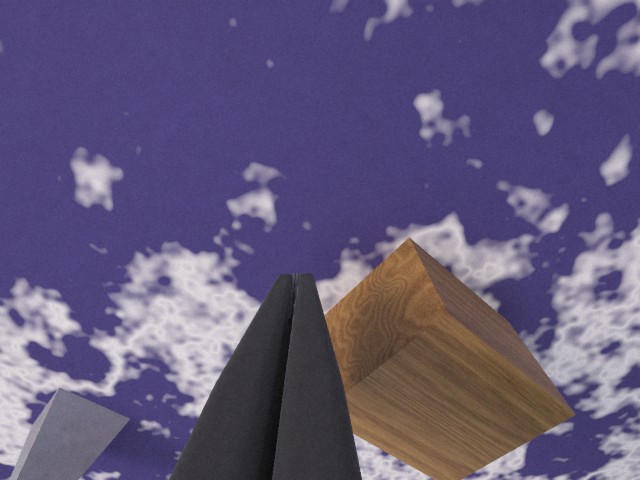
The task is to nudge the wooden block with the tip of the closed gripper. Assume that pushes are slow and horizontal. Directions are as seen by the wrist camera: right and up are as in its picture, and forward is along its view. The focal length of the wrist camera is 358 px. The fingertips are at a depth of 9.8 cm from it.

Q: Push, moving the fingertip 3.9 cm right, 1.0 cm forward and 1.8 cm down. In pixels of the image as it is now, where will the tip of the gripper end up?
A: (429, 353)

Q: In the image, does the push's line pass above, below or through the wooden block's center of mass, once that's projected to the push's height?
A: Above it

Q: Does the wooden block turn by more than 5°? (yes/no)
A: yes
